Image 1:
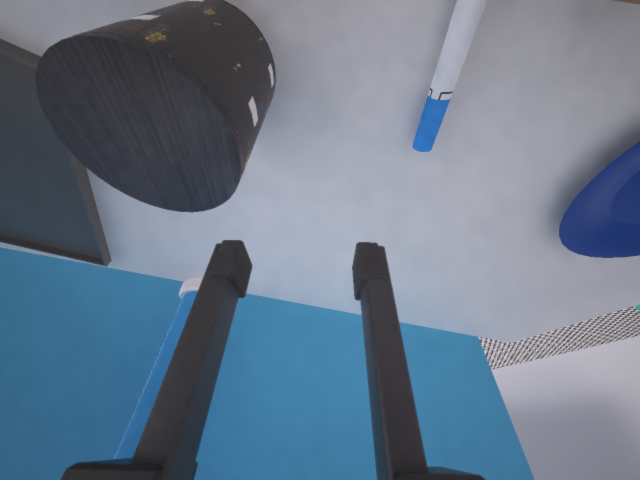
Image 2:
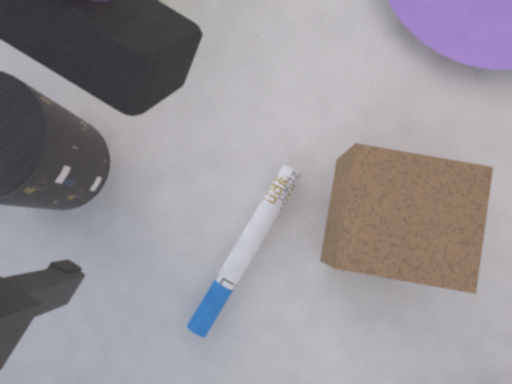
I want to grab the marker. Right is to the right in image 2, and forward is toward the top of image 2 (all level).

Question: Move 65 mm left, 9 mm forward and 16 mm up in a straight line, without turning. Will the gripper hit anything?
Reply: No.
